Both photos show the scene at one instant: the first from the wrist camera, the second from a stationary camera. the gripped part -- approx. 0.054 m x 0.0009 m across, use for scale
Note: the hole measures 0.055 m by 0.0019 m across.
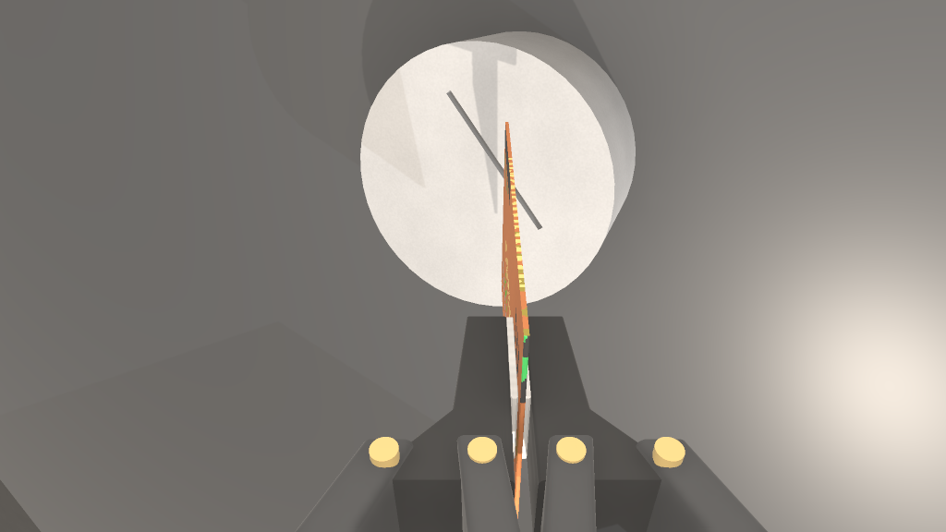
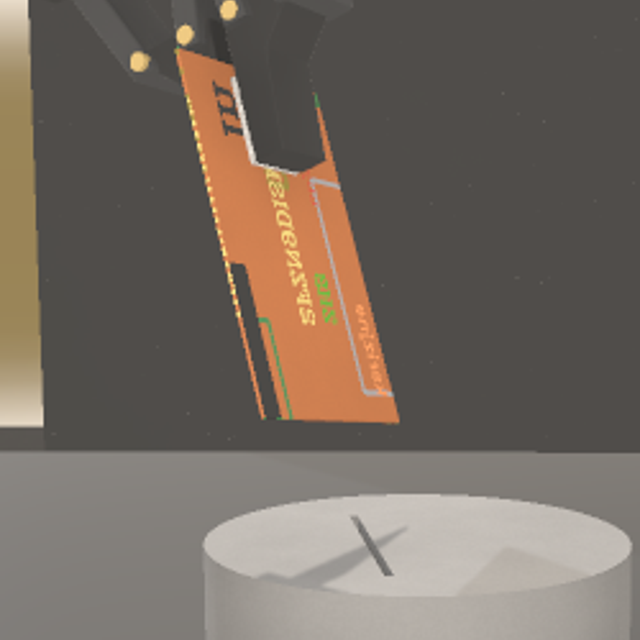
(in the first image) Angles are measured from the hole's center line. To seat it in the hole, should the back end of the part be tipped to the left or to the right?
left
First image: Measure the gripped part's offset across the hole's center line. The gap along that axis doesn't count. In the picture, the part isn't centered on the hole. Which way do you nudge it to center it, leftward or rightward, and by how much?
Leftward, 12.5 mm
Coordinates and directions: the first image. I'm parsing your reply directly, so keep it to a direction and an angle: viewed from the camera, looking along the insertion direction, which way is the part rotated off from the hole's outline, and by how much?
clockwise 39.4°
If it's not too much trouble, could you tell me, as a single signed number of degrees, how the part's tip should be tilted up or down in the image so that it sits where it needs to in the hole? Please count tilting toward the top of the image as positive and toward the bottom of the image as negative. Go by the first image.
-9.8°
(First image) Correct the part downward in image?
No
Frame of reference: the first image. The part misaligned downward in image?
Yes
